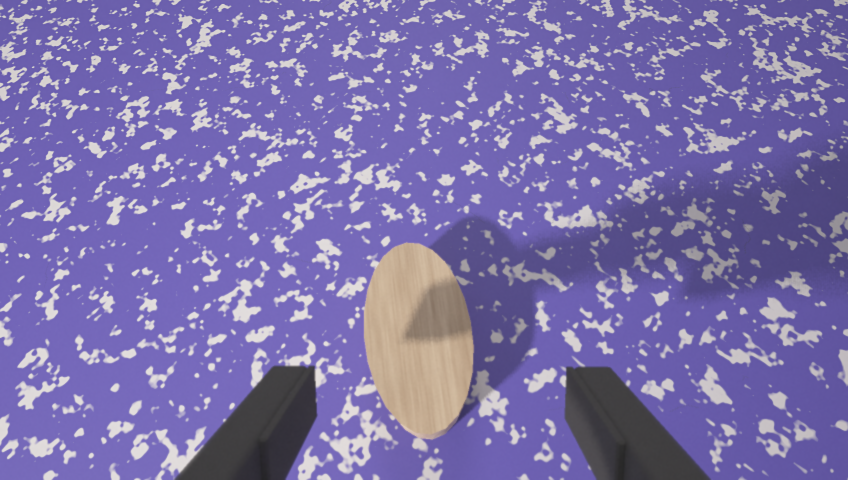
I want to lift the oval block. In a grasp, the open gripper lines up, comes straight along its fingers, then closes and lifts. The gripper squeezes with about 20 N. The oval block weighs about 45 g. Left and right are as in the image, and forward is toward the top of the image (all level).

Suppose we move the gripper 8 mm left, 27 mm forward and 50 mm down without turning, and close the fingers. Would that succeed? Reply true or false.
true
